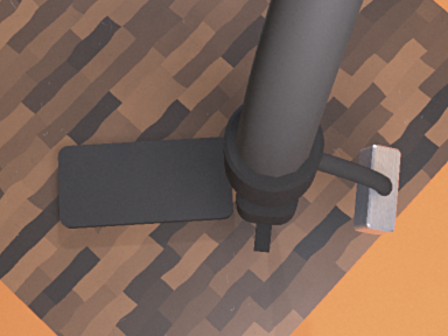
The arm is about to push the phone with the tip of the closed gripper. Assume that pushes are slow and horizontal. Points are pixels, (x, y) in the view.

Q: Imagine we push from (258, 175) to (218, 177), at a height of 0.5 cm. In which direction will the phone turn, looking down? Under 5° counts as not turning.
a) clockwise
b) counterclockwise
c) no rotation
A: c
